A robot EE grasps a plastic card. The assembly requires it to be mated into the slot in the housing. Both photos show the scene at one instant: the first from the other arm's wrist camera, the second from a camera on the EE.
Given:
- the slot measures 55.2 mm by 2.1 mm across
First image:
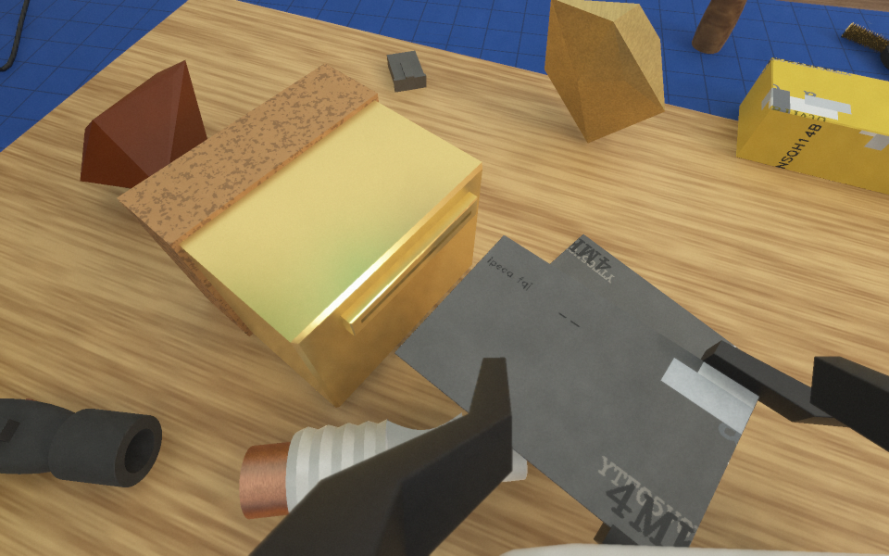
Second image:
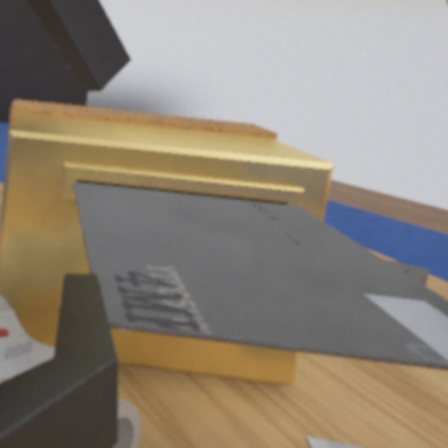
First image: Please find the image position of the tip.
(453, 289)

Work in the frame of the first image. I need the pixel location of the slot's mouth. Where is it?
(420, 263)

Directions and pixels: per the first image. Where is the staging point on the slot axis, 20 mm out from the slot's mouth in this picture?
(468, 297)

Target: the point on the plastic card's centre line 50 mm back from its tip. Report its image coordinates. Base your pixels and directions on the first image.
(594, 390)

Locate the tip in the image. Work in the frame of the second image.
(184, 195)

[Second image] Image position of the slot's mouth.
(180, 194)

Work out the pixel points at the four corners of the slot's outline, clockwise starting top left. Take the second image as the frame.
(77, 179), (286, 201), (285, 209), (76, 186)

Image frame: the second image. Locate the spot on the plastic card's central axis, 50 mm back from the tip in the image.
(243, 259)

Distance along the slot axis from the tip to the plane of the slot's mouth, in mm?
15.5 mm

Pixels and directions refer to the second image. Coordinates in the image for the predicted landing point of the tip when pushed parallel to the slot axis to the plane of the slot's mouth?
(172, 183)

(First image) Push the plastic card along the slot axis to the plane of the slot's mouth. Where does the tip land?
(415, 263)

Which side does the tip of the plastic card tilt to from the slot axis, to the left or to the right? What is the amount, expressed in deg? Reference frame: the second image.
Right, 0.2 deg

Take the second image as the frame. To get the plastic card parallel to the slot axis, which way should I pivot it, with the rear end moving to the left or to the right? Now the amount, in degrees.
Right, 0.2 deg

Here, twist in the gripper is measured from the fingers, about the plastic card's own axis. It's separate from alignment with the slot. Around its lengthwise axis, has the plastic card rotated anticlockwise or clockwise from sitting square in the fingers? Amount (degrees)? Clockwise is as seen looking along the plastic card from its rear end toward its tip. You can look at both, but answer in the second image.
Clockwise, 7.4 deg

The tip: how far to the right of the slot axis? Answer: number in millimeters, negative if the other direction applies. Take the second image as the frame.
-2.0

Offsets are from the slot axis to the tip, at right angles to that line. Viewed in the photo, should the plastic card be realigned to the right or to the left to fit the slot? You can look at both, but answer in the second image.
Right

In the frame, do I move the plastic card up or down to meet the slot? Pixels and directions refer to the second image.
down

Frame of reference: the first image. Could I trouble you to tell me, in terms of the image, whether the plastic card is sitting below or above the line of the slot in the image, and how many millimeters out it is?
Below, 0.9 mm

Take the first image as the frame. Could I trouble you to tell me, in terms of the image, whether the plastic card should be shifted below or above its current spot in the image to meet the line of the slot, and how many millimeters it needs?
Above, 0.9 mm
